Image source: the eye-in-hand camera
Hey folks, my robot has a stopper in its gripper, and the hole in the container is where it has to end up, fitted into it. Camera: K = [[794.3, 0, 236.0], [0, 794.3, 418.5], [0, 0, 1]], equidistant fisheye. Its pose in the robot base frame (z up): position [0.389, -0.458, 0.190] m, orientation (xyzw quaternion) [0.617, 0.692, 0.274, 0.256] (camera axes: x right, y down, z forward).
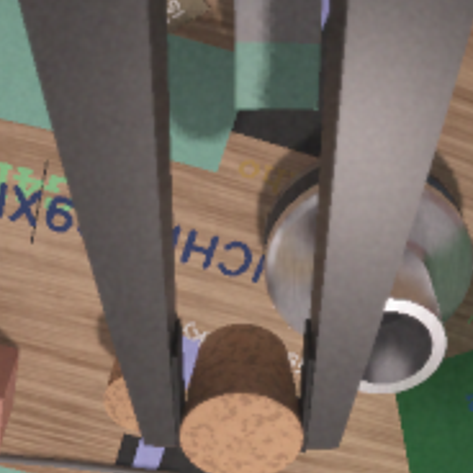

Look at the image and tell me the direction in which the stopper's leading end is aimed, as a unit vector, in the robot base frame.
[0.00, 0.00, -1.00]

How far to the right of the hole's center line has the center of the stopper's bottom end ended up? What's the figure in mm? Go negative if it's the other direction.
-31

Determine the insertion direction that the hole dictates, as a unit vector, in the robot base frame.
[0.00, 0.00, -1.00]

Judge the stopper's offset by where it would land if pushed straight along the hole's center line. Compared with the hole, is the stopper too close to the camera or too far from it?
Too close

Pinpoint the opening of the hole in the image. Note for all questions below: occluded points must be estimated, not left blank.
(386, 349)

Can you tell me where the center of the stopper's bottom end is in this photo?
(242, 359)

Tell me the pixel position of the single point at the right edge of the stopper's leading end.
(288, 355)

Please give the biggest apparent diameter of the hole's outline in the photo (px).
93

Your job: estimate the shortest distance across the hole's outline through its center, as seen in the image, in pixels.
72

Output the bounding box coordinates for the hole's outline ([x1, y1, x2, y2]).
[340, 311, 432, 384]

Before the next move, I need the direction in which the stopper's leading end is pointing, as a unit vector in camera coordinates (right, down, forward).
[0.02, -0.69, 0.72]

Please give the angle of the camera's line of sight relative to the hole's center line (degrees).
40

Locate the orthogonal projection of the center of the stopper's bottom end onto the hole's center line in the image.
(395, 394)

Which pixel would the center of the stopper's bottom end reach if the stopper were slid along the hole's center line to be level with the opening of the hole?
(243, 314)
